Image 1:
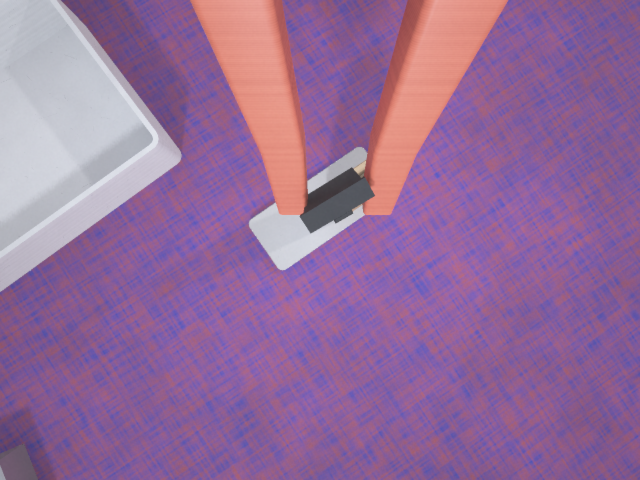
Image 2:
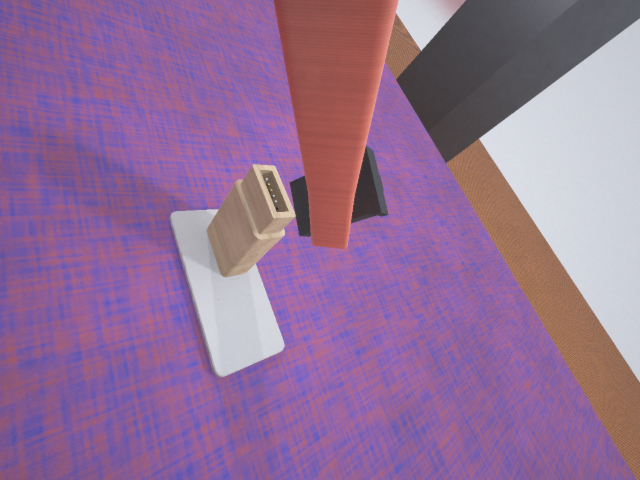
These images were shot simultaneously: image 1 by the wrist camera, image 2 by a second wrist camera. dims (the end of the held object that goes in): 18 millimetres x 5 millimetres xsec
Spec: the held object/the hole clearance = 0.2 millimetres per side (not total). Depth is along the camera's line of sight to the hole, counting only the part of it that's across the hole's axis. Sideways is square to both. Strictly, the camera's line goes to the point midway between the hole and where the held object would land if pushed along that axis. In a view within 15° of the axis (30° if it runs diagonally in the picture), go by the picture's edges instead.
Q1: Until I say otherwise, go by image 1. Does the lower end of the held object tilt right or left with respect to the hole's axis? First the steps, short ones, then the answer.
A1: Lower end at [332, 187]
20 mm back along its center line: [335, 199]
If it were straight, that would be at [338, 172]
The difference has a component of 2.4 px left
At about 3.55 px/mm, that's 2.4 / 3.55 = 0.7 mm
Its top leans asin(0.7 / 20) = 2° that way, so its lower end points right
Answer: right
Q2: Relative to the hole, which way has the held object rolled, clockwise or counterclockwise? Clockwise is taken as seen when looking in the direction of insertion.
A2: clockwise
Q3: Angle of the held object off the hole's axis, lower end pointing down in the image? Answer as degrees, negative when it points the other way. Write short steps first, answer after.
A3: Lower end at [332, 187]
20 mm back along its center line: [335, 199]
If it were straight, that would be at [338, 172]
The difference has a component of 26.4 px down in the image
At about 3.54 px/mm, that's 26.4 / 3.54 = 7.5 mm
Its top leans asin(7.5 / 20) = 22° that way, so its lower end points up in the image
Answer: -22
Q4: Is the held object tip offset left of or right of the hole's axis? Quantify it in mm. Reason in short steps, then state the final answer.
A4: Lower end at [332, 187], hole at [365, 176]
Gap along the axis ≈ 10.7 mm
Pushed straight in, it lands at [330, 193]
Its miss has a component of 35.5 px left
Scale that way ≈ 2.61 px/mm
Offset = 35.5 / 2.61 = 13.6 mm
Answer: 13.6 mm left
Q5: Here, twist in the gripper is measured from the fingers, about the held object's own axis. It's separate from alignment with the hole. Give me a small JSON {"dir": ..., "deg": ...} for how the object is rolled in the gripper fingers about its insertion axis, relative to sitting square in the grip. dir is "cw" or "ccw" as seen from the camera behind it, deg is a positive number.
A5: {"dir": "ccw", "deg": 32}
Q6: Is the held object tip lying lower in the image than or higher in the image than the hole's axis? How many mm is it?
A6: 6.4 mm lower
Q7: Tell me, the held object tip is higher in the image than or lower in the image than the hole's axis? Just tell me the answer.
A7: lower
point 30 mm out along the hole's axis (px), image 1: [385, 150]
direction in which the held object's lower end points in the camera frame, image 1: [0.00, -0.34, 0.94]
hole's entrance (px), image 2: [274, 190]
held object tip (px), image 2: [298, 209]
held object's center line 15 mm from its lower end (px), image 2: [337, 195]
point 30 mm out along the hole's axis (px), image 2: [319, 133]
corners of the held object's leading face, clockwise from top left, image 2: [288, 182], [298, 185], [307, 237], [298, 236]
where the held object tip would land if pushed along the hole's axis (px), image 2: [282, 226]
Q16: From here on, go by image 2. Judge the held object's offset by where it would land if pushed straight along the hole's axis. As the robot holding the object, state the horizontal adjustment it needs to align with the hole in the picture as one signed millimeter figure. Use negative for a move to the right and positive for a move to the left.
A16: +10.6 mm
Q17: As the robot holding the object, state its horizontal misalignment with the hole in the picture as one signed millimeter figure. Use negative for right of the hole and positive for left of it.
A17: -10.6 mm
